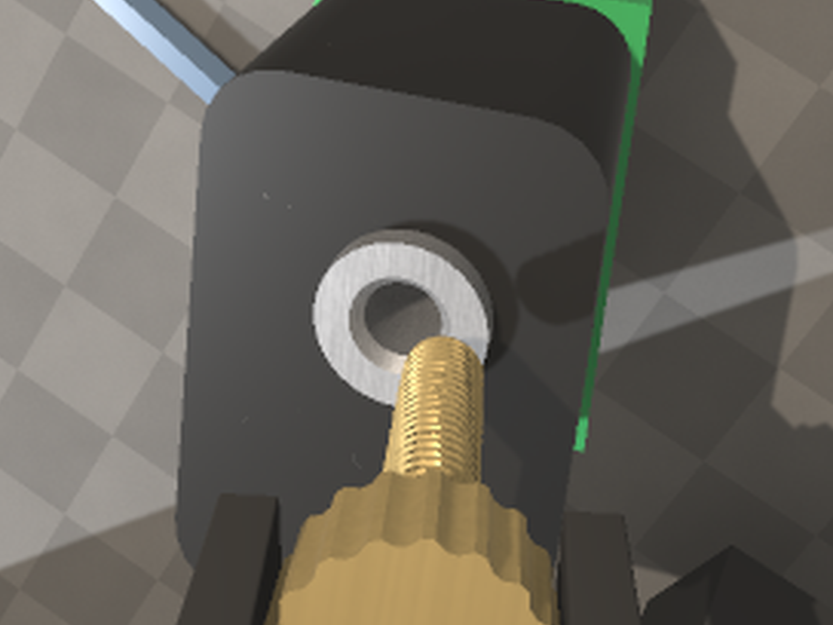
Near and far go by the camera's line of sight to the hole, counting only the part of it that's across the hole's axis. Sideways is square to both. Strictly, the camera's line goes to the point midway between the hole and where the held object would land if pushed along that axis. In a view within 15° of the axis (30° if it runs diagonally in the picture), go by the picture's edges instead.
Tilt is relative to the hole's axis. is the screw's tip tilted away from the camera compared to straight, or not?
yes

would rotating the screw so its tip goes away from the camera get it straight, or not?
no

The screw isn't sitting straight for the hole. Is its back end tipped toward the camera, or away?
Toward

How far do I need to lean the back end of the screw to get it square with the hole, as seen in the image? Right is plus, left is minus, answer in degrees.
-6°

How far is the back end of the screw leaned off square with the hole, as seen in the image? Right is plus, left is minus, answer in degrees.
6°

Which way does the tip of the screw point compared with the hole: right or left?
Left

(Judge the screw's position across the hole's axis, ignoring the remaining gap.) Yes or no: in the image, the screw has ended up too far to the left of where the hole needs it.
No

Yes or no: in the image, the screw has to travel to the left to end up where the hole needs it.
Yes
